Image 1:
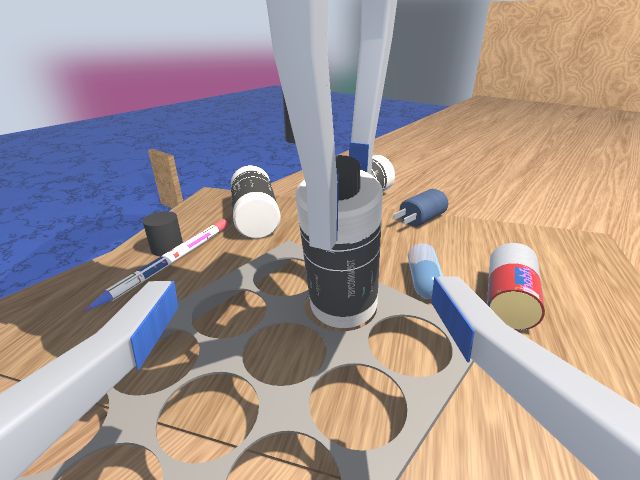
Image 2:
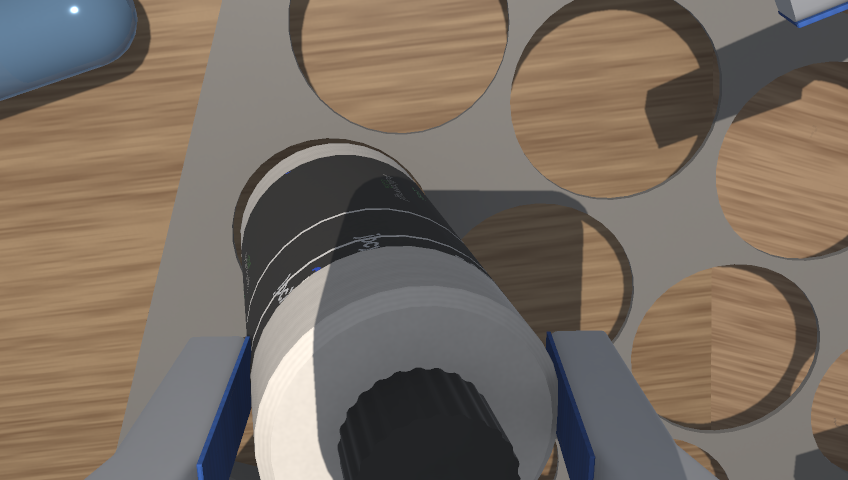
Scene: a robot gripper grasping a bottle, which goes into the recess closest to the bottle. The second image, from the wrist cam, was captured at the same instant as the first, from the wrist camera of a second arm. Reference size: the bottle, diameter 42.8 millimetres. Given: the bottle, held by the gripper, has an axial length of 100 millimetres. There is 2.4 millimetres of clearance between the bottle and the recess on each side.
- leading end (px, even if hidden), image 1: [343, 302]
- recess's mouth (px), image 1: [340, 305]
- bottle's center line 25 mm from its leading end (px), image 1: [342, 275]
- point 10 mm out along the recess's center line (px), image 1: [340, 293]
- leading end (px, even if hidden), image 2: [336, 232]
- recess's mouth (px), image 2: [334, 237]
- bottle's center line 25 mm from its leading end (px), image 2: [351, 272]
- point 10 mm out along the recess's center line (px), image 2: [330, 252]
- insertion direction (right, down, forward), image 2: [-0.03, -0.35, 0.94]
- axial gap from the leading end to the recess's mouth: 4.0 mm
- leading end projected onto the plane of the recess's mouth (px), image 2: [337, 227]
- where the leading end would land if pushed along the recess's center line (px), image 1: [343, 306]
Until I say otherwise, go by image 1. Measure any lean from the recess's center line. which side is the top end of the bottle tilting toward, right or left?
left
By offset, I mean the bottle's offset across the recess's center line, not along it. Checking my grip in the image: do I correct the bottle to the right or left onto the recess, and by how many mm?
Left, 2.2 mm
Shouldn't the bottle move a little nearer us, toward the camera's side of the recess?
No
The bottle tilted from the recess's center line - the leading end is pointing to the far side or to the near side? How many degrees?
11.1 deg to the far side
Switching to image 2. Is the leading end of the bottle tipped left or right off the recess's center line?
left
